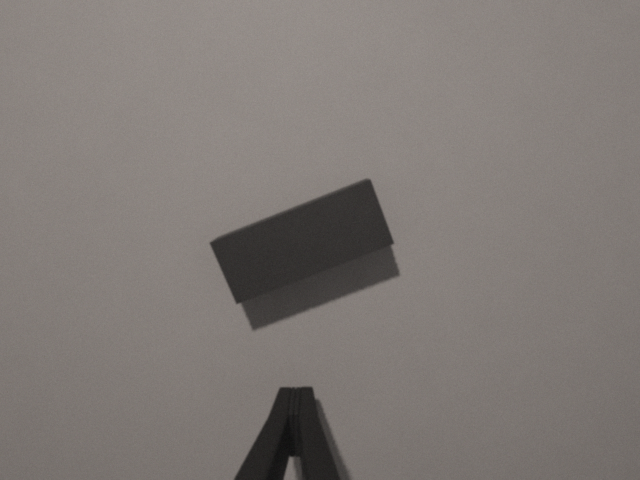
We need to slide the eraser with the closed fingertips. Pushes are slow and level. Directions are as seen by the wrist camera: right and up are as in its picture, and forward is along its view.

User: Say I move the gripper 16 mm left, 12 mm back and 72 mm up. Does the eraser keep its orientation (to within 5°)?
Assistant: No.
